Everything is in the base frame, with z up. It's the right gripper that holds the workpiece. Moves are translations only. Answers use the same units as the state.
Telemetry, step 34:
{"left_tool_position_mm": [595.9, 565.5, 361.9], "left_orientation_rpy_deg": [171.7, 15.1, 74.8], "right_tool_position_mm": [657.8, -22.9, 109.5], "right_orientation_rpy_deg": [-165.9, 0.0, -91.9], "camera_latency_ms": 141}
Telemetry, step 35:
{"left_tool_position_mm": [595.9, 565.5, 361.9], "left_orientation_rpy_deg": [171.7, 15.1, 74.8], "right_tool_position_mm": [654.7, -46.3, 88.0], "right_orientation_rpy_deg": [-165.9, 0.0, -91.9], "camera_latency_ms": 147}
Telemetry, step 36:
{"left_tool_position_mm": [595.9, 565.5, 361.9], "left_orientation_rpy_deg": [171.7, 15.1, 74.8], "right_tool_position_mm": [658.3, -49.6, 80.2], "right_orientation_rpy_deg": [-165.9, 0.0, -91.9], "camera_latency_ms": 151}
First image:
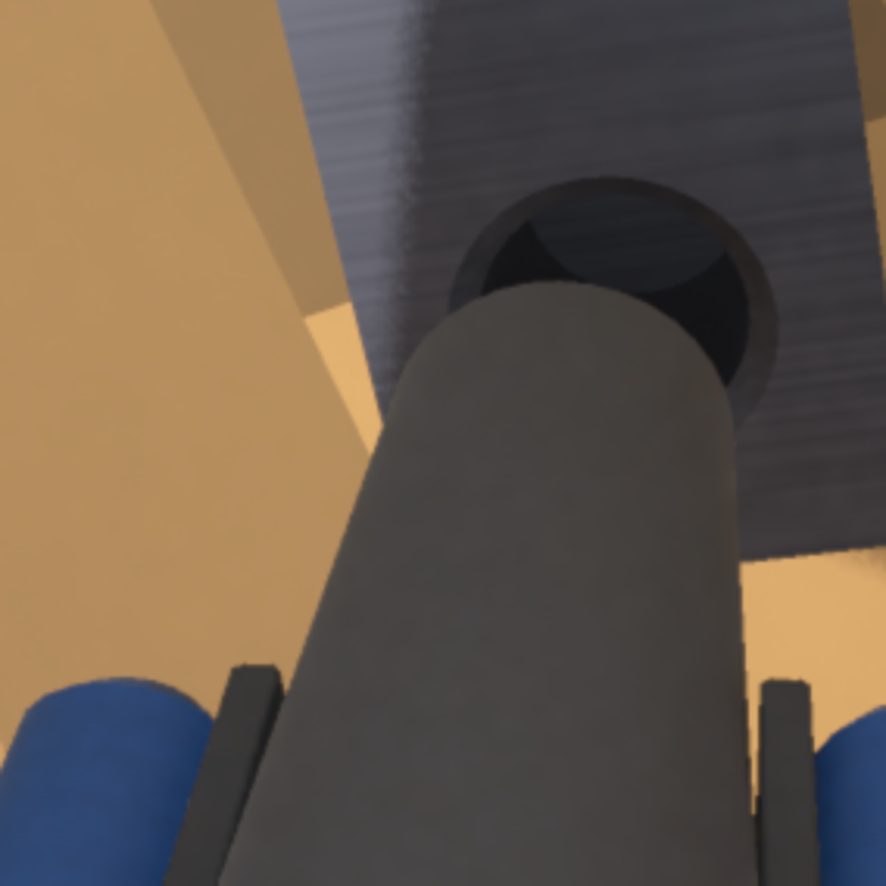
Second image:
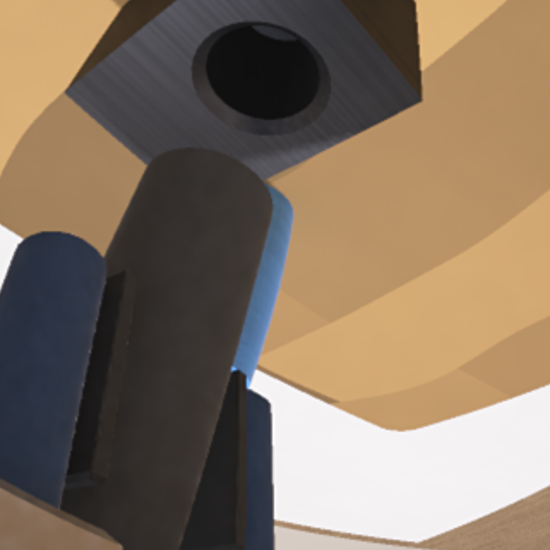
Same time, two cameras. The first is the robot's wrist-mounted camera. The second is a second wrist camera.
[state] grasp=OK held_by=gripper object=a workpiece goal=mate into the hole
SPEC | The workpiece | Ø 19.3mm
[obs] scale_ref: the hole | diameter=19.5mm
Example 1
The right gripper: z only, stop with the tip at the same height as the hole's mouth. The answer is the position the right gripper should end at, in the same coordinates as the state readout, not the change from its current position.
[658.3, -49.6, 56.7]

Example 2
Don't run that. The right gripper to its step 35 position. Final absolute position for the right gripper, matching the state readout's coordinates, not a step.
[654.7, -46.3, 88.0]
